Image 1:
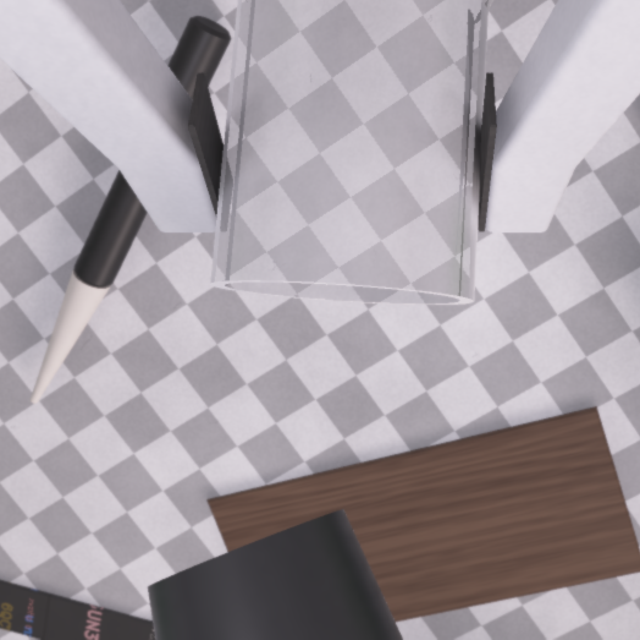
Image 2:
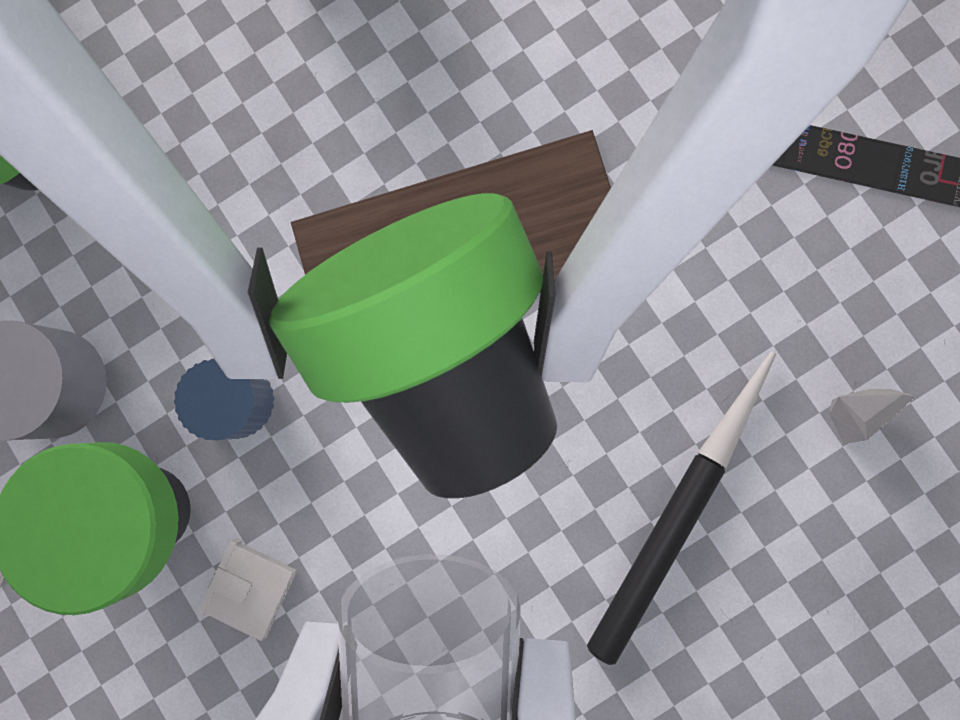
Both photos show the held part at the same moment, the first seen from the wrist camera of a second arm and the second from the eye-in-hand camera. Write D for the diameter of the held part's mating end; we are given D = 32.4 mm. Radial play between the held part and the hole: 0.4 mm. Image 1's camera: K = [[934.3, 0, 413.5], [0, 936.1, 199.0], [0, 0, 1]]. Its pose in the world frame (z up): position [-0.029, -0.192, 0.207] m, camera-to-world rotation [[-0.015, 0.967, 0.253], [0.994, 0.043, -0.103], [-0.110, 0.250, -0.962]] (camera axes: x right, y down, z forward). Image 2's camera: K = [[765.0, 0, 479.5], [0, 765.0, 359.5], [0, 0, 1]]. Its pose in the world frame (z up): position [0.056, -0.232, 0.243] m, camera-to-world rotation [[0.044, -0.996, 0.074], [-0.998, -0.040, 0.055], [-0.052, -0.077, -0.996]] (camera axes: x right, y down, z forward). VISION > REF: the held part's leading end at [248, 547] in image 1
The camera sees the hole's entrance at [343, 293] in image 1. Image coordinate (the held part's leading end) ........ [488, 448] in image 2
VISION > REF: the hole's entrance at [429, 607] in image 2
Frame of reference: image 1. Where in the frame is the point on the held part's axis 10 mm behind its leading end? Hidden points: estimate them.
[270, 620]
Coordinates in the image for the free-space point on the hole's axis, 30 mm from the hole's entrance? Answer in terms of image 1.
[327, 514]
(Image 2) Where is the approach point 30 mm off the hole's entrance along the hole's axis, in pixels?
[428, 477]
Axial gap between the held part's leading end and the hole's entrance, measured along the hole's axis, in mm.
36 mm
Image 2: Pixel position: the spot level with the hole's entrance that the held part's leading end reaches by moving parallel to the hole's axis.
[484, 603]
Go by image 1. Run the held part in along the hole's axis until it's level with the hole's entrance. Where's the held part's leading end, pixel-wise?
[270, 291]
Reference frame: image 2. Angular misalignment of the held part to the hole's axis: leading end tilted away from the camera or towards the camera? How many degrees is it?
4.0 deg away
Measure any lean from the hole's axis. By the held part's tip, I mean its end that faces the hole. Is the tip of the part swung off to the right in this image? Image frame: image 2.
Yes.
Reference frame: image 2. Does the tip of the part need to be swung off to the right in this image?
No.
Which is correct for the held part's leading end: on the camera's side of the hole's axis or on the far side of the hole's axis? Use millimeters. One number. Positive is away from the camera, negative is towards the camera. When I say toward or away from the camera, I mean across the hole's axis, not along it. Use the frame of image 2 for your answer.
1
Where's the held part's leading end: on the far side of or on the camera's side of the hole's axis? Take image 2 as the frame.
Far side
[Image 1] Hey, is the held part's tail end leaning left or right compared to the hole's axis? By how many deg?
23.1 deg right
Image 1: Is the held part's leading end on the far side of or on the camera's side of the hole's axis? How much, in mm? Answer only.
4 mm to the far side
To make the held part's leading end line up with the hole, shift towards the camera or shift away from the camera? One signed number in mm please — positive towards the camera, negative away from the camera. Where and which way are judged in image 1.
4
